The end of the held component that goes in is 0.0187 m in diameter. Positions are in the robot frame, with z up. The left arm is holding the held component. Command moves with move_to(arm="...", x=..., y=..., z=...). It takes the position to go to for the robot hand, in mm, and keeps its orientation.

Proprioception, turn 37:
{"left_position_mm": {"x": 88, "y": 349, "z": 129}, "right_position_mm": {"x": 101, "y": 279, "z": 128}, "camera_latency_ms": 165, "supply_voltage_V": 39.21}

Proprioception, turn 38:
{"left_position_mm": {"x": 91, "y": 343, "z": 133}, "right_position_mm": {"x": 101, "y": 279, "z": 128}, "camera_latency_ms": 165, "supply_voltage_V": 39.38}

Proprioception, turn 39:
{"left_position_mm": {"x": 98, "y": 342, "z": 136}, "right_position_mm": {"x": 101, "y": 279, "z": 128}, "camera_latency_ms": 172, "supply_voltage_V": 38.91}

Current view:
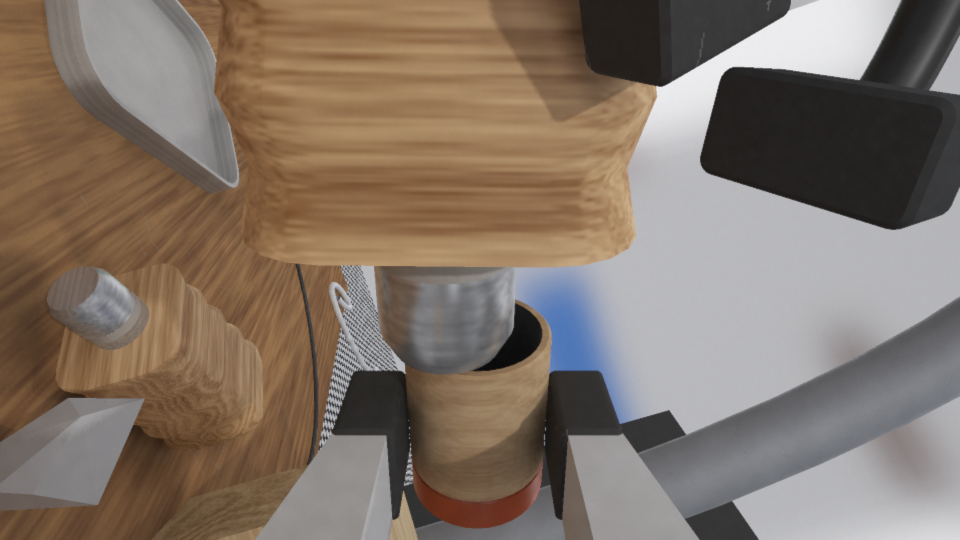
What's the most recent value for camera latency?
172 ms
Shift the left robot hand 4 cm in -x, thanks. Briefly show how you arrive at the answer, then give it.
Now at {"x": 98, "y": 342, "z": 136}
Move by {"x": -40, "y": 0, "z": 0}
x: 98 - 40 = 58
y: 342 + 0 = 342
z: 136 + 0 = 136
=> move_to(arm="left", x=58, y=342, z=136)
